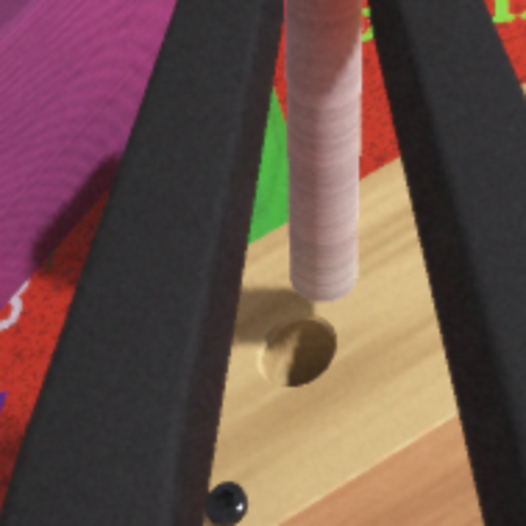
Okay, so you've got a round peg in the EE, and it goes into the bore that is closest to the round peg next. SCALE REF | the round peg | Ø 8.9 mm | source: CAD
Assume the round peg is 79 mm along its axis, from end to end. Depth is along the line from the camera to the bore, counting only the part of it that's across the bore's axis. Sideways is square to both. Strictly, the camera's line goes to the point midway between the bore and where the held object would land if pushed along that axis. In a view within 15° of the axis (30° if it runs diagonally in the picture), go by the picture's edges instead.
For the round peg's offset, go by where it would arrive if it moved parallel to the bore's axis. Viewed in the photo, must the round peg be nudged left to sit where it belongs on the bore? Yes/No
Yes
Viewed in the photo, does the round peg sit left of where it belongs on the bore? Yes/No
No
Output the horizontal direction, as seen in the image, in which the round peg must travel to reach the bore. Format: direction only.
left
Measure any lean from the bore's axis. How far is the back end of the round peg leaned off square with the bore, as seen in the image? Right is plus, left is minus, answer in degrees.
18°
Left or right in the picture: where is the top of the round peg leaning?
Right
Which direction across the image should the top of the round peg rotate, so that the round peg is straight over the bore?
Left
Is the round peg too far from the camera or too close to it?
Too far from the camera, by 1.6 mm.
